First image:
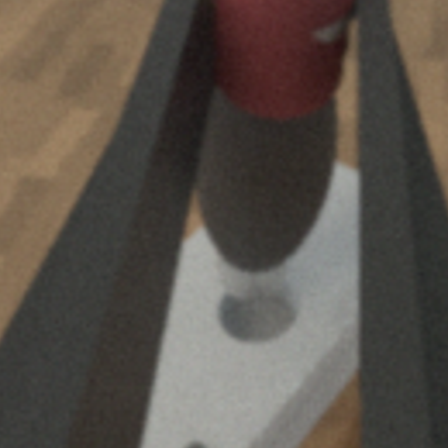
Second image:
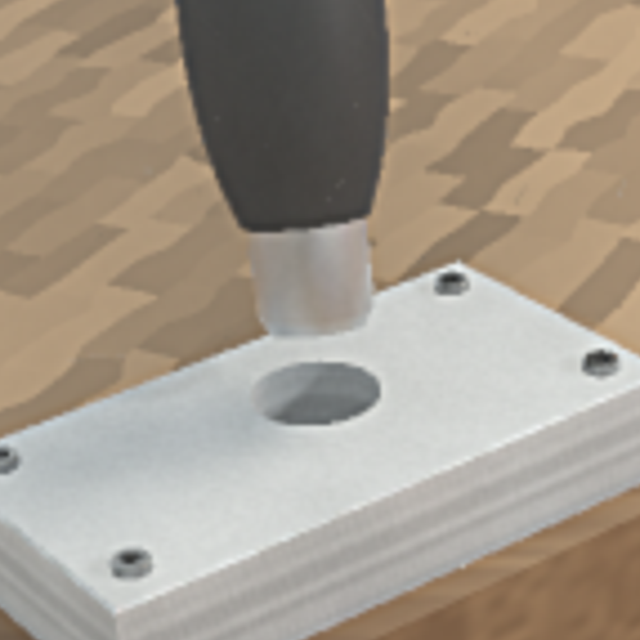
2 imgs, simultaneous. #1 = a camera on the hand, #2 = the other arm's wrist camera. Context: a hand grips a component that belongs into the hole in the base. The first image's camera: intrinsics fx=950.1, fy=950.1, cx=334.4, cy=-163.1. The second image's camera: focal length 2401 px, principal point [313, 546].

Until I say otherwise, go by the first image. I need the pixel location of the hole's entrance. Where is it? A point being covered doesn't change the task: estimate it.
[258, 308]
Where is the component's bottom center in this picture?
[250, 270]
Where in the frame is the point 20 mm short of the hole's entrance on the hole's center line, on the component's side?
[252, 222]
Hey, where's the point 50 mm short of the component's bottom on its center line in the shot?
[273, 91]
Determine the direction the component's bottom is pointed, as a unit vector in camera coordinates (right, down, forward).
[-0.12, 0.80, 0.58]
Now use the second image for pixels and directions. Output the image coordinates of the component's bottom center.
[317, 327]
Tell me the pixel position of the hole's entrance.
[315, 393]
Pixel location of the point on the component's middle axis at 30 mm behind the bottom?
[286, 56]
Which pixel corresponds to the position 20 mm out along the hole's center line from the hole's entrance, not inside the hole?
[303, 233]
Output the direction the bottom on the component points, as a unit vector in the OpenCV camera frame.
[0.11, 0.96, 0.27]
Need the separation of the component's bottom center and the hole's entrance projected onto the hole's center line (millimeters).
8.6 mm
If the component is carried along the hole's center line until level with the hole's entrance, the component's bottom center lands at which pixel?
[322, 395]
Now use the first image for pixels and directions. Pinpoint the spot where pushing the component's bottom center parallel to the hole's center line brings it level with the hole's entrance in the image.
[253, 306]
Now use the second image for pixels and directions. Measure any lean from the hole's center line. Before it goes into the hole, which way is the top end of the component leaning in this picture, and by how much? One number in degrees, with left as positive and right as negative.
2°
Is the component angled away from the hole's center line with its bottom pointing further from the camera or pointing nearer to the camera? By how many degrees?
nearer, 17°
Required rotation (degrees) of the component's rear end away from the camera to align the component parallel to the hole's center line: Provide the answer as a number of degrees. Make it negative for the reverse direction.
-17
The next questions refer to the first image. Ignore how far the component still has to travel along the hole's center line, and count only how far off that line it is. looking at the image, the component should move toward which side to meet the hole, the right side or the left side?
the right side
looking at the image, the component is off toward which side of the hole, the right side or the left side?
the left side
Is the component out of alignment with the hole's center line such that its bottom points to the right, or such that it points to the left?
left
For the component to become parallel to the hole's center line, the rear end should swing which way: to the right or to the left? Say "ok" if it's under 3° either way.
left
